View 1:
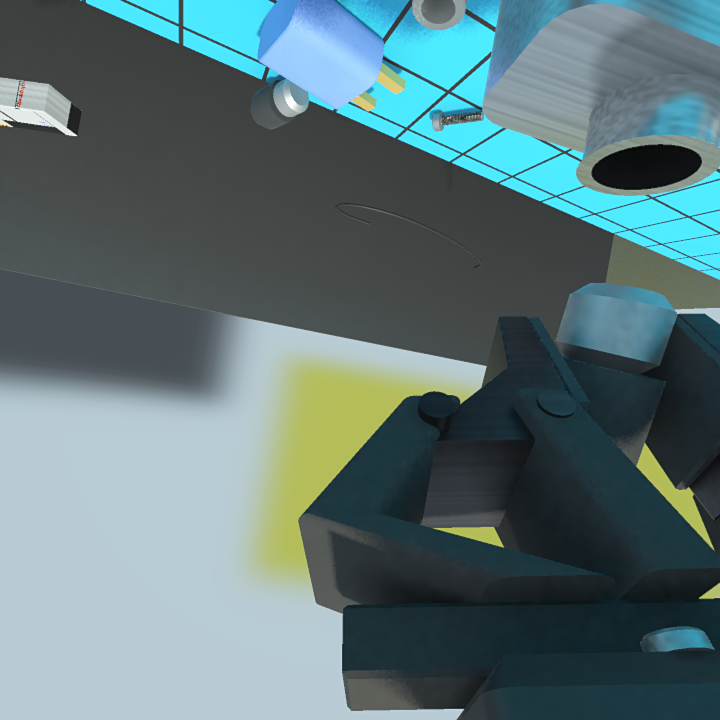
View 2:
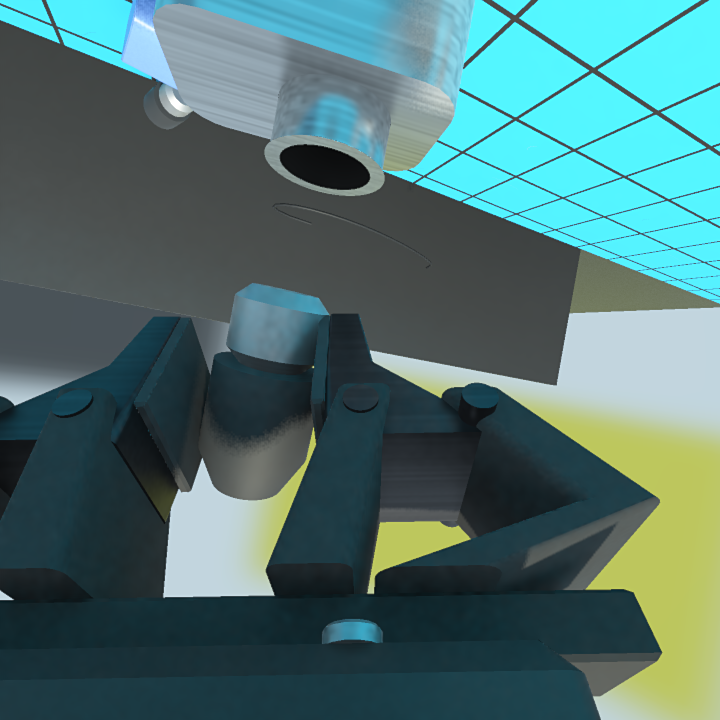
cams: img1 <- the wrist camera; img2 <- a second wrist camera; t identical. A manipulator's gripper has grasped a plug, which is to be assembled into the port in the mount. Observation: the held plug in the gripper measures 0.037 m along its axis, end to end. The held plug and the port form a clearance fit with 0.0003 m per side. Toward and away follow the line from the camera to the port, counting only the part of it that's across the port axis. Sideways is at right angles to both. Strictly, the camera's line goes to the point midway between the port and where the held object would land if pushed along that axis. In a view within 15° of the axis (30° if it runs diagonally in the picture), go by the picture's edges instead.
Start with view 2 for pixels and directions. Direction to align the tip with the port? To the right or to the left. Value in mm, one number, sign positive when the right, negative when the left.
3.1
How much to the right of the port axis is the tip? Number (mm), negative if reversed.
-3.1
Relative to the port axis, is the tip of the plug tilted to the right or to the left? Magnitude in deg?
Right, 2°
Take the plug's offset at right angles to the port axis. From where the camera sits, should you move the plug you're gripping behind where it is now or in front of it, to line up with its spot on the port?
Behind
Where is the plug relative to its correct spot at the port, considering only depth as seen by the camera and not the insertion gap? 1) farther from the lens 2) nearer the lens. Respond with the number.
2
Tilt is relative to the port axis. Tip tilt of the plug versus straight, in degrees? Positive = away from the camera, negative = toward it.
-9°
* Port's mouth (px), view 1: (643, 169)
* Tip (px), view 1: (624, 290)
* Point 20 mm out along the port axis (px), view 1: (624, 272)
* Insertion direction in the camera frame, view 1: [0.18, -0.98, 0.00]
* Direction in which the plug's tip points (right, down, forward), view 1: [0.23, -0.96, -0.15]
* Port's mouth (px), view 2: (325, 169)
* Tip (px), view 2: (286, 290)
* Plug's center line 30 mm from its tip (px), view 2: (254, 446)
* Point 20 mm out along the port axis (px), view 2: (306, 272)
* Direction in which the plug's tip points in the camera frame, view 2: [0.23, -0.96, -0.15]
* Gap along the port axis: 24.7 mm
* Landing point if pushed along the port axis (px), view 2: (310, 154)
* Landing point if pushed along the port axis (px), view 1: (649, 154)
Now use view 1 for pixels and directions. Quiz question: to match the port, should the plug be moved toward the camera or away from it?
Away from it
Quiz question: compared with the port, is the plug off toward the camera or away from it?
Toward it
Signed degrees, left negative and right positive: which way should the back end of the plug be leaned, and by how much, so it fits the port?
+7°
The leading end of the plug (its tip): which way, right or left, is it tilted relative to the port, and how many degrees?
Right, 7°
